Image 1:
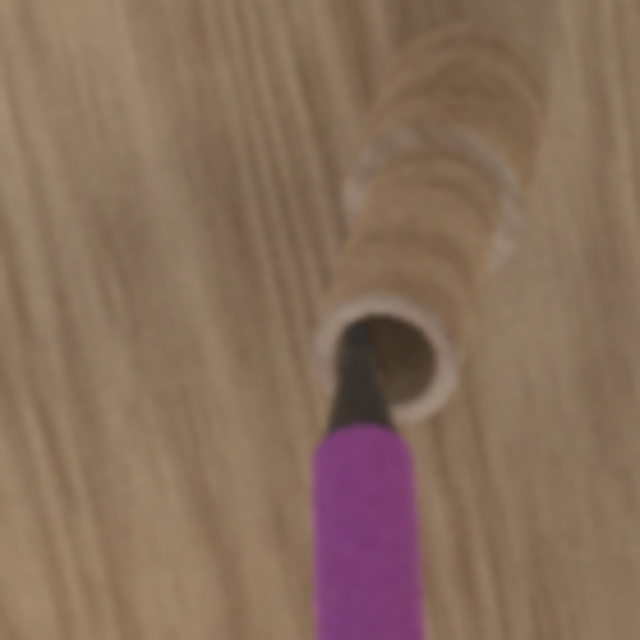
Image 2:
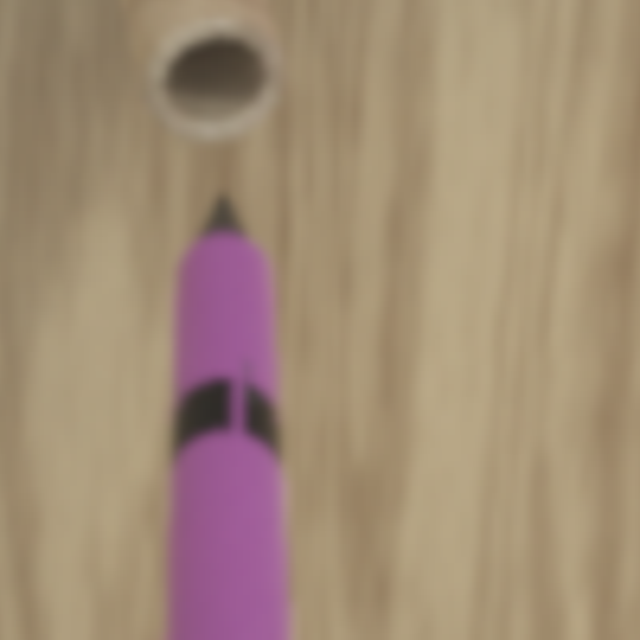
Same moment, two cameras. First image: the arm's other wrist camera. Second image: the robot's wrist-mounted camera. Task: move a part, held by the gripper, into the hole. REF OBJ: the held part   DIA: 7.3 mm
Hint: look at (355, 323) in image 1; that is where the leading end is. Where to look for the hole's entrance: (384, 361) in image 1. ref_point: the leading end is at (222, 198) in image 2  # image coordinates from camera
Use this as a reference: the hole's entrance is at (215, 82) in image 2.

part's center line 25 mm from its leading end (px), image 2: (224, 340)
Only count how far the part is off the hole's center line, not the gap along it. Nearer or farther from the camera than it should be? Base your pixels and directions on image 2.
farther
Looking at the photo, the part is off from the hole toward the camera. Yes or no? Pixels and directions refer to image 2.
No
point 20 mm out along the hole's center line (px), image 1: (339, 504)
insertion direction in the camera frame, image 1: [0.16, -0.40, 0.90]
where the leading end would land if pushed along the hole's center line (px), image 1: (369, 284)
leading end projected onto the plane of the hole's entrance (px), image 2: (211, 154)
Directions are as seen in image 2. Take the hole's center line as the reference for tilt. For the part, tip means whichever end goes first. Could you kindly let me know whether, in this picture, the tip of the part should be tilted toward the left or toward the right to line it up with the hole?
The tip should be tilted toward the left.
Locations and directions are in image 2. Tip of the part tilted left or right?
Right
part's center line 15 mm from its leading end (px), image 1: (362, 462)
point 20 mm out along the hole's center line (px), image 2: (256, 234)
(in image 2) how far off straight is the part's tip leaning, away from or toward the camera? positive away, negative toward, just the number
+15°
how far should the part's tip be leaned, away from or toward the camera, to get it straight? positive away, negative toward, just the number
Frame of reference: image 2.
-15°
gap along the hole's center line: 0.0060 m
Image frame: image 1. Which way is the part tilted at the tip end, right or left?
Left
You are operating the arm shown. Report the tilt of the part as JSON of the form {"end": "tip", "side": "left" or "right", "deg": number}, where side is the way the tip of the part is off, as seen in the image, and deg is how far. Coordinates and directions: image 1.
{"end": "tip", "side": "left", "deg": 14}
